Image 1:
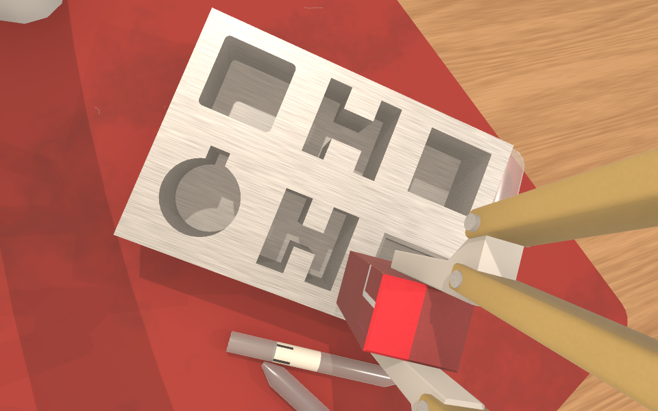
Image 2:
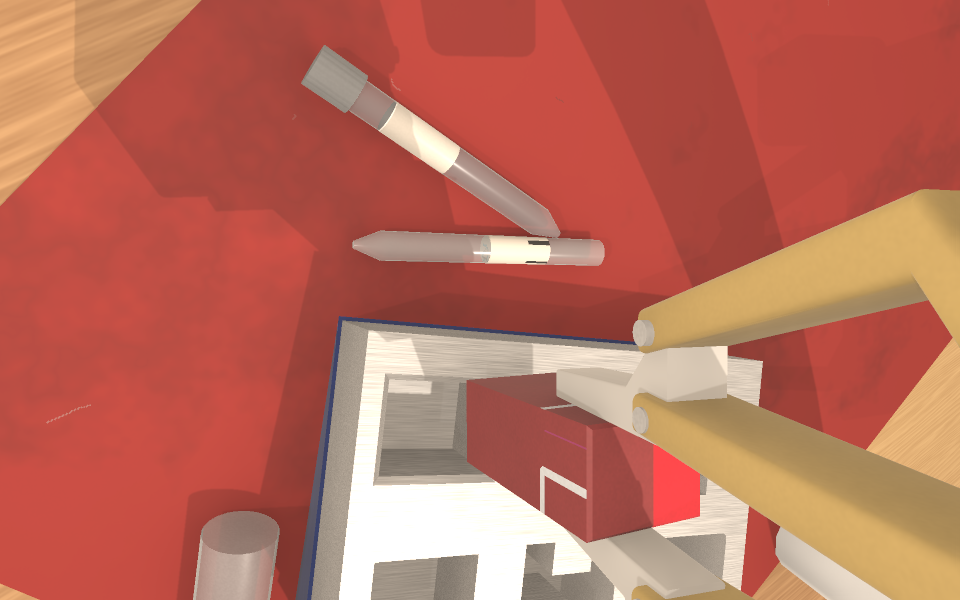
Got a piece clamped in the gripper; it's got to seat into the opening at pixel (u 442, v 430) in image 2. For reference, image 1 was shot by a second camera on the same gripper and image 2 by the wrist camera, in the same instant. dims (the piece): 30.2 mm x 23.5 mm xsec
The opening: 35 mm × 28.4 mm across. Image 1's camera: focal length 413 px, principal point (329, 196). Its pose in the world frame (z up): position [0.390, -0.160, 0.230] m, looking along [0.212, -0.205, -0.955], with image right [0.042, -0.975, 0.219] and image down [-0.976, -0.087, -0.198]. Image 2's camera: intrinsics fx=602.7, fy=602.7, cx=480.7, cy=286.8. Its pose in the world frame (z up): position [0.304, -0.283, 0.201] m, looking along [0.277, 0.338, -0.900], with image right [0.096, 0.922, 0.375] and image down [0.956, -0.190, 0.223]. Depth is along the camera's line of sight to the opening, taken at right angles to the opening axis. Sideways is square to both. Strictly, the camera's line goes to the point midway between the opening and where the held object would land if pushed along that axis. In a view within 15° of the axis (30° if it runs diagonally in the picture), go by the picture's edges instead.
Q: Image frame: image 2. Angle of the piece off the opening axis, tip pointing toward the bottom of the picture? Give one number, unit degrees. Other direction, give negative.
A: 1
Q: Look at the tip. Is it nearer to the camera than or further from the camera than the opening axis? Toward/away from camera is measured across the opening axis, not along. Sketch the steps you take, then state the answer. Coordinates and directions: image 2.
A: Image 2: tip at (511, 414), opening at (442, 430)
Image 1: tip at (375, 284), opening at (409, 279)
Let g be the gap along the axis, d the offset away from image 2's camera, and s the offset downward in image 2
s ≈ -14.0 mm
In image 2 it looks 14.7 mm out along the axis: 0.42 g + 0.9 d + 0.08 s = 14.7
In image 1 it looks -11.9 mm out along the axis: 0.37 g - 0.88 d + 0.29 s = -11.9
Solving: g = 9.8 mm, d = 13.0 mm
So: further
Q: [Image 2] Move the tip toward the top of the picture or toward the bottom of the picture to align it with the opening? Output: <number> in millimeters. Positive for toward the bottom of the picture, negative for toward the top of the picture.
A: 14.0
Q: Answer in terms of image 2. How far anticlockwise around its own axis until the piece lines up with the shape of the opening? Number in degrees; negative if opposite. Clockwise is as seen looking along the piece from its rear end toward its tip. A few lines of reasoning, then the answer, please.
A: Across its tip, its midline runs from (511, 378) to (511, 451)
Matched to the opening, that would run from (515, 378) to (508, 451)
So it's rolled about 7° anticlockwise
So: -7
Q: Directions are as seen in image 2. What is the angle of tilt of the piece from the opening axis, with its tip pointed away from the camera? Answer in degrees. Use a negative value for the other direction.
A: -1
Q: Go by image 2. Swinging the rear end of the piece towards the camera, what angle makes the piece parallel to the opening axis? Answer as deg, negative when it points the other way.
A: 1
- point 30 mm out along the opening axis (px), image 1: (434, 293)
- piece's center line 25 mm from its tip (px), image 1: (390, 297)
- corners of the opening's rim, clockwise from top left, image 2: (391, 380), (499, 385), (489, 476), (380, 478)
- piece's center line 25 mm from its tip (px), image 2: (557, 434)
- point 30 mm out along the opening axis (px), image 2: (483, 458)
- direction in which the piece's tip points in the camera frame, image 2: [-0.43, -0.02, 0.90]
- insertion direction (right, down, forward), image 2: [-0.41, -0.02, 0.91]
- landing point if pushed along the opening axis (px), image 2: (497, 408)
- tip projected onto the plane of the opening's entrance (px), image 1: (370, 280)
